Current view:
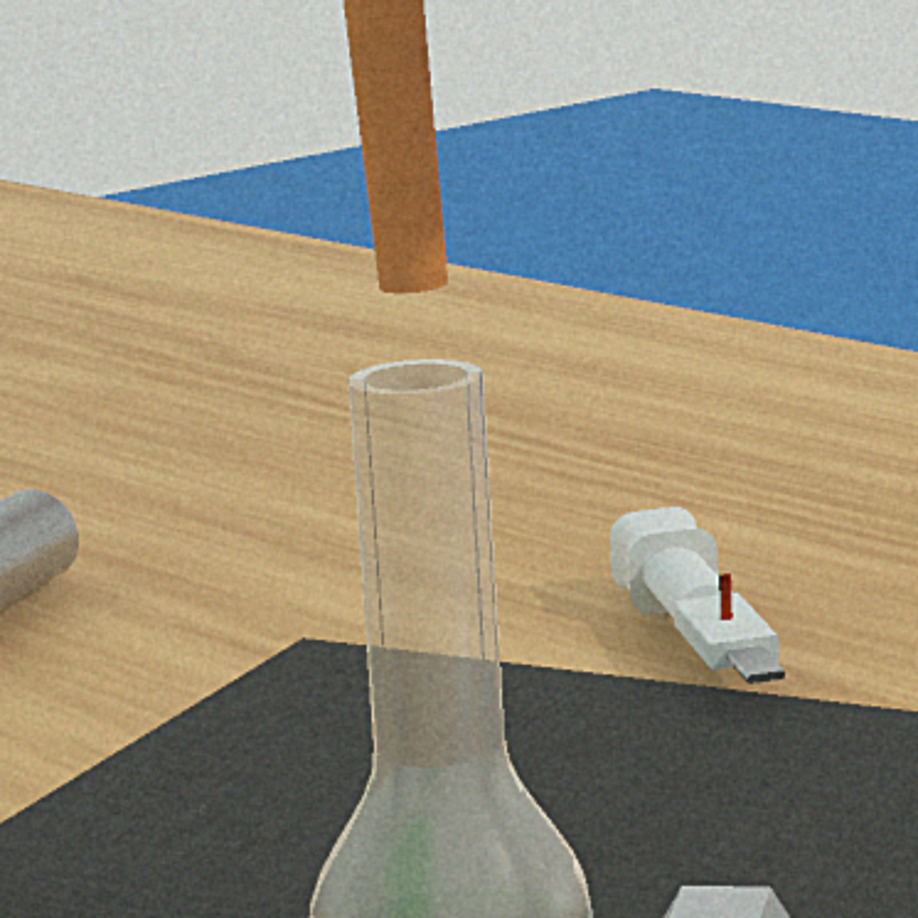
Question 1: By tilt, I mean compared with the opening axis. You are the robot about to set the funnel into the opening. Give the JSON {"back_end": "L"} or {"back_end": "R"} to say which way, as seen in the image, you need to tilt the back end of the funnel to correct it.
{"back_end": "R"}

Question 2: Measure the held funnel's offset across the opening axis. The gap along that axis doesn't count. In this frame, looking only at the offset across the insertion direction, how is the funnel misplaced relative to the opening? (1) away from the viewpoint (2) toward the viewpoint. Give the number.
1
